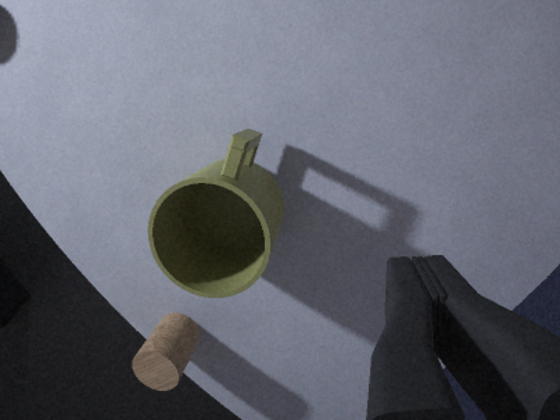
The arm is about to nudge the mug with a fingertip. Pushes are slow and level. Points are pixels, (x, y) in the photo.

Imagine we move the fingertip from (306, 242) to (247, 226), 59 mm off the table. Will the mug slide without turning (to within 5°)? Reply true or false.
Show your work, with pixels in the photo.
In the photo, it goes mostly left.
The center of mass is at (227, 211). Projected to the push's height, it's at (221, 218).
The push's line passes through the center of mass.
Pushing left, through the center of mass, slides it with almost no turn.
Answer: true
